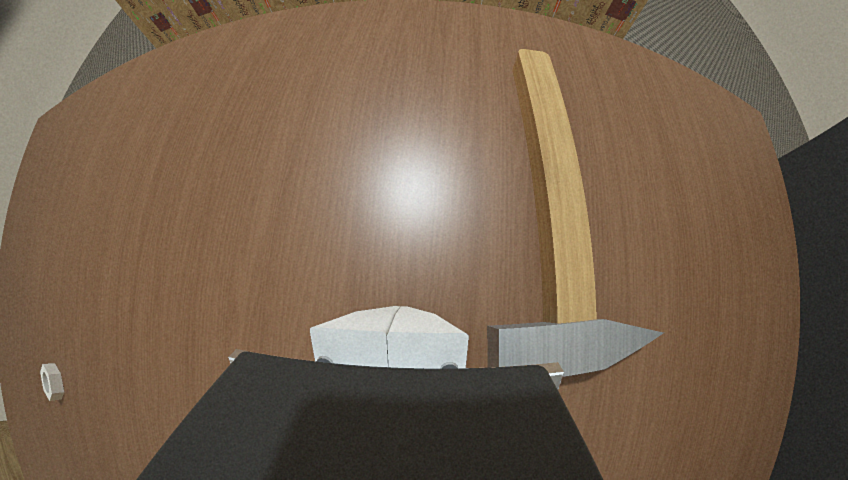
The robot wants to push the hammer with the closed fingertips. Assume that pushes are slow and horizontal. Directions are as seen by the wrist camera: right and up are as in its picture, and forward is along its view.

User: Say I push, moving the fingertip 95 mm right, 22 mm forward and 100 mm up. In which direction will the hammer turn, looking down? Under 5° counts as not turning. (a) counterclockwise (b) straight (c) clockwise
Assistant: c

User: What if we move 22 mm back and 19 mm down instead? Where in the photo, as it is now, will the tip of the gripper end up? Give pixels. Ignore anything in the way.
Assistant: [397, 381]
